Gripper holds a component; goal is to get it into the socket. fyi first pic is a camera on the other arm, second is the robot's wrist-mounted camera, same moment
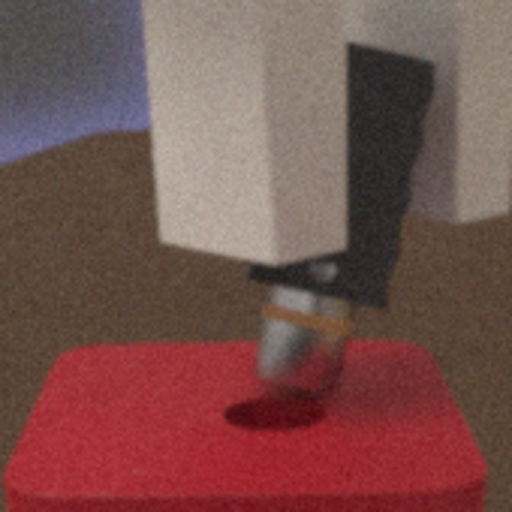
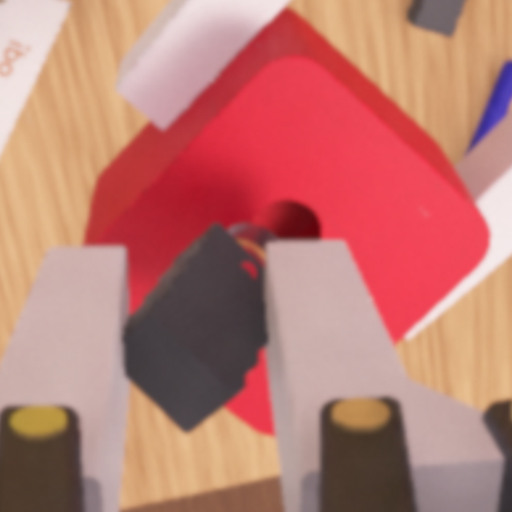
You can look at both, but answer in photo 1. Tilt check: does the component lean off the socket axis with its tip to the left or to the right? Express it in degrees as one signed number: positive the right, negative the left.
-13

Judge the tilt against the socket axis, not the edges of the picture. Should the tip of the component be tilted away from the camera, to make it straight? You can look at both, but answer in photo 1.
Yes

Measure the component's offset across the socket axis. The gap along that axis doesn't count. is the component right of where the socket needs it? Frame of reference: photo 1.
yes

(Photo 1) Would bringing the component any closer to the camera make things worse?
No

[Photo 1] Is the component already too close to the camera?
No

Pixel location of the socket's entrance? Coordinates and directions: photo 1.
(274, 413)

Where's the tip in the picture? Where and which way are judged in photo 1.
(293, 384)

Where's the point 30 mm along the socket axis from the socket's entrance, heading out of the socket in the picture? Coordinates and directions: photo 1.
(270, 87)

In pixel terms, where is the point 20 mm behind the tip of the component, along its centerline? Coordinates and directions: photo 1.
(338, 179)

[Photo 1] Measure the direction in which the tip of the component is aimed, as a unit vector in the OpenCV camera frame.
[-0.21, 0.97, 0.07]

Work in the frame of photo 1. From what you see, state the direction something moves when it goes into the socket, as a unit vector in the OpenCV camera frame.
[0.02, 0.96, 0.29]

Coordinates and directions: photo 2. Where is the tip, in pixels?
(251, 252)

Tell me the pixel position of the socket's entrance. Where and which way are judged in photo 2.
(285, 233)

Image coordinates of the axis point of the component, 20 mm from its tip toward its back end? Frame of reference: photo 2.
(205, 322)

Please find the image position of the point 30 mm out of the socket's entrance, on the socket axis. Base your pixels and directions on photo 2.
(308, 346)

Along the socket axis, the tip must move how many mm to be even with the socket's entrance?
1.4 mm

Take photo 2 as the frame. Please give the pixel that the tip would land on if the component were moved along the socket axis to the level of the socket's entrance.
(251, 247)

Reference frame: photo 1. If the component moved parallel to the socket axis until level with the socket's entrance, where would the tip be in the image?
(293, 398)
